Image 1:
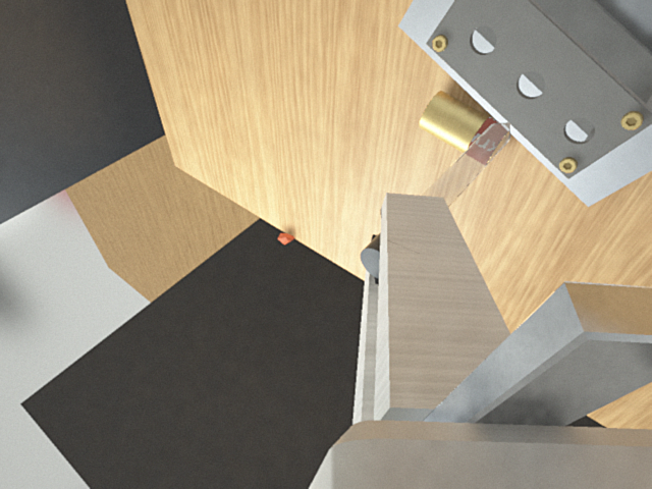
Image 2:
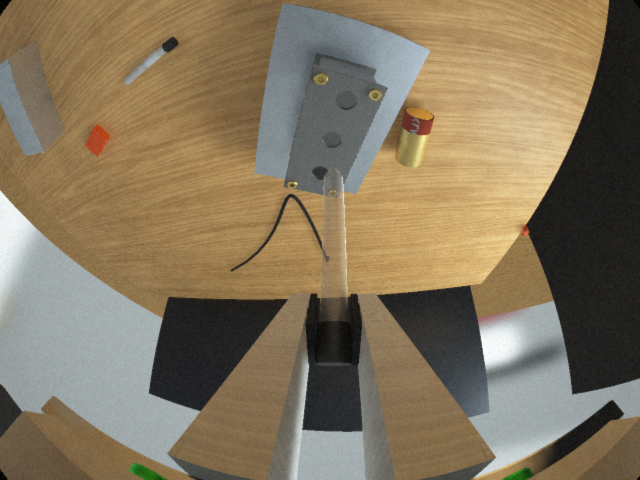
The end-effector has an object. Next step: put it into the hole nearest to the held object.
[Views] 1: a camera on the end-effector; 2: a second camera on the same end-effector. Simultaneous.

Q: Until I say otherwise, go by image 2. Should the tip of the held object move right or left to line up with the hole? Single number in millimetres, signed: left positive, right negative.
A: 0

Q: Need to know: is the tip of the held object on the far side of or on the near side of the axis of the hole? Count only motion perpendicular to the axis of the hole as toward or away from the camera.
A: Near side

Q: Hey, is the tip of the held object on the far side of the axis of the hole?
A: No
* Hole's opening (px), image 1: [530, 85]
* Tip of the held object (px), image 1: [507, 125]
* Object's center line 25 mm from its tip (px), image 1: [477, 157]
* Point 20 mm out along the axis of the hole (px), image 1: [511, 105]
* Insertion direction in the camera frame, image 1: [0.62, -0.58, 0.53]
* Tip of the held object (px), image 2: [333, 168]
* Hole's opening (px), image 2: [332, 140]
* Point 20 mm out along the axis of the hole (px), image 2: [332, 159]
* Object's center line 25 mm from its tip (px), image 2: [333, 206]
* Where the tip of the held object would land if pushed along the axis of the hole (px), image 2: [332, 134]
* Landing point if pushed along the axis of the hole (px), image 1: [539, 90]
